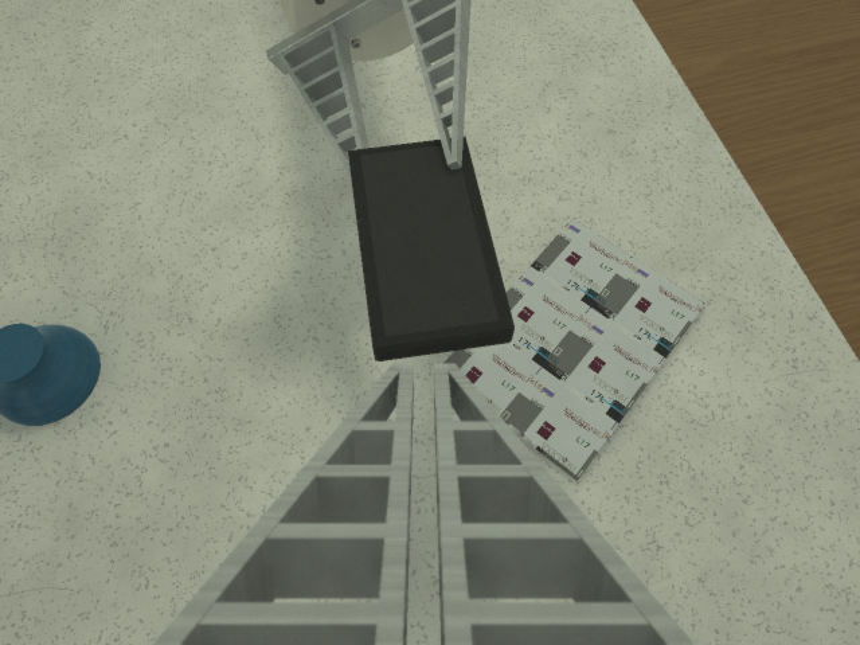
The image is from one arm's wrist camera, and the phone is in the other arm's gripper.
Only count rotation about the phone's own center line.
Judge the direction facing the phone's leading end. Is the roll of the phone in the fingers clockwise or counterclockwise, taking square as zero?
clockwise

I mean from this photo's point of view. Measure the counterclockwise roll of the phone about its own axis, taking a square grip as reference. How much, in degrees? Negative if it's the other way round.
-26

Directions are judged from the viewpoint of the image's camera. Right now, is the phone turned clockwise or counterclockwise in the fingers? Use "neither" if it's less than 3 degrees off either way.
clockwise

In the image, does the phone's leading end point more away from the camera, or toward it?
toward

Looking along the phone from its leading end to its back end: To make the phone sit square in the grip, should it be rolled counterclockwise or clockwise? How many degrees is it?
26 degrees counterclockwise
